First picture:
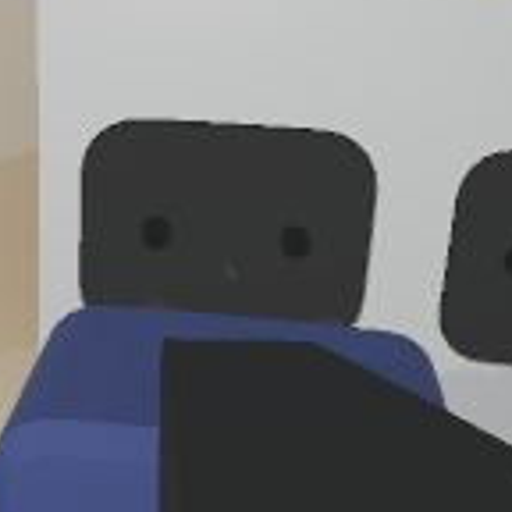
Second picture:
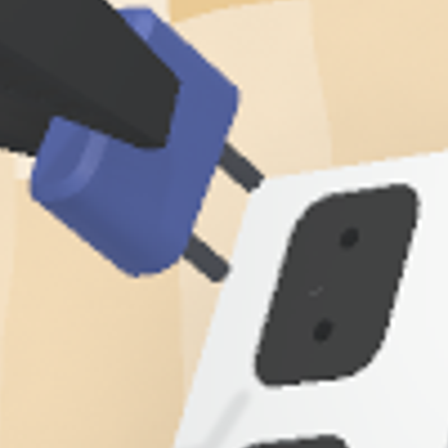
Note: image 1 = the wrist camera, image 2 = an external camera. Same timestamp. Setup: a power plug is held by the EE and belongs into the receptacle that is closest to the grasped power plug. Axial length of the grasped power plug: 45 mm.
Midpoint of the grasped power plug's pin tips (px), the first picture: (243, 324)
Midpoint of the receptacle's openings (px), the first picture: (226, 237)
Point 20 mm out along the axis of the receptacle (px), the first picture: (230, 292)
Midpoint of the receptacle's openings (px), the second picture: (336, 284)
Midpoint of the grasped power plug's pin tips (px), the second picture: (238, 227)
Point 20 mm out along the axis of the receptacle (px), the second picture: (268, 236)
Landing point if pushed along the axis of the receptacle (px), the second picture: (329, 291)
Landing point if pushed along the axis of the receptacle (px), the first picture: (235, 246)
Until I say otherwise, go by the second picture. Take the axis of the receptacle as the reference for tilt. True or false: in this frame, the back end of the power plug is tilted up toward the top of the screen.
True
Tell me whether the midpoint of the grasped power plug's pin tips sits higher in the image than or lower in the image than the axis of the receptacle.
Lower
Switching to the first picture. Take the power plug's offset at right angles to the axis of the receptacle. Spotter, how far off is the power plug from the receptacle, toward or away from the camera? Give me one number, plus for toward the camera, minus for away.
-1.3 mm
